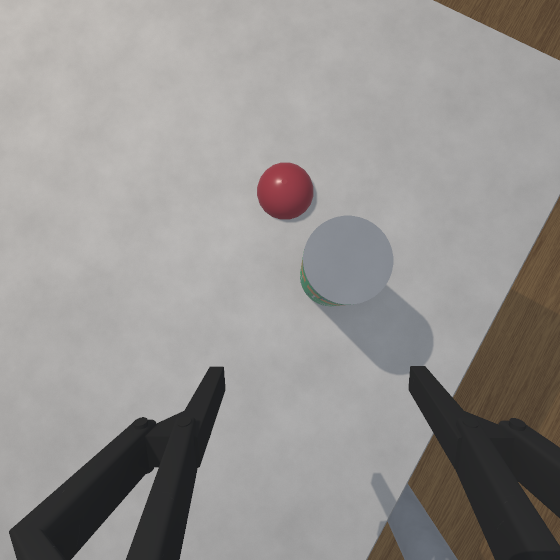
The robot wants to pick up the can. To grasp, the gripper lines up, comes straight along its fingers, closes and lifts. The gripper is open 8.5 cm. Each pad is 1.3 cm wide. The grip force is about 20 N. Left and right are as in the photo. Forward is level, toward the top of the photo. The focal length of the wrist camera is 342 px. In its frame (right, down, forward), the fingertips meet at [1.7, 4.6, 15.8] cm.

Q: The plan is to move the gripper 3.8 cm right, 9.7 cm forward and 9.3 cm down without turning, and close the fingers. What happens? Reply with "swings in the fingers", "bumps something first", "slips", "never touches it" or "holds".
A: slips

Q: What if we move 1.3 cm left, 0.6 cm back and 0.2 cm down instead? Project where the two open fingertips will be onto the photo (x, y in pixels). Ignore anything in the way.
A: [198, 389] and [380, 389]

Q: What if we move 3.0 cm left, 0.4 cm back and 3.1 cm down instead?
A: [183, 374] and [335, 374]

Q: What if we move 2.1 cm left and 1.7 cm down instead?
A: [190, 371] and [356, 370]

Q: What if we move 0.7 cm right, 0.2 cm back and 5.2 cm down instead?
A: [253, 364] and [392, 364]
